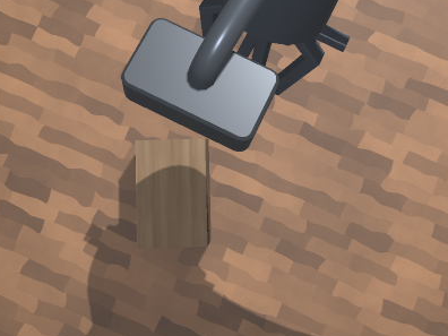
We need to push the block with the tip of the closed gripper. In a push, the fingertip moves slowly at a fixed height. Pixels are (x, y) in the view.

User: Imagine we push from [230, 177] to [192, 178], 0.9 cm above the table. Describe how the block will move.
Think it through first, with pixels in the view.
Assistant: In the view, it goes mostly left.
The center of mass is at [174, 191].
The push's line passes above the center of mass.
Pushing left, above the center of mass, turns it counterclockwise.
Answer: It slides, and turns counterclockwise by about 15° (seen from above).
